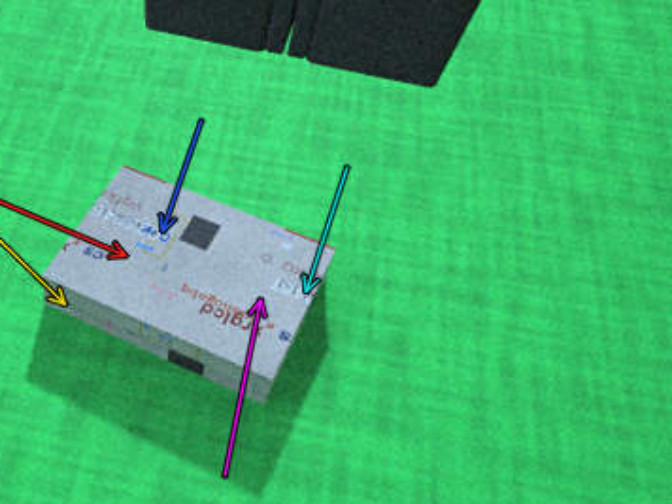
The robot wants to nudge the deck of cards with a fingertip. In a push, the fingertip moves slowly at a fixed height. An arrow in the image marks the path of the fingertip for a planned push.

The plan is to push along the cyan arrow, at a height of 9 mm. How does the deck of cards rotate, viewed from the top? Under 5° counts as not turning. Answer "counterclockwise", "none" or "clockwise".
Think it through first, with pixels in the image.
The push goes from (347, 167) to (306, 291).
In the image, it goes mostly down.
The center of mass is at (188, 276).
The push's line passes right of the center of mass.
Pushing down, right of the center of mass, turns it clockwise.
Answer: clockwise
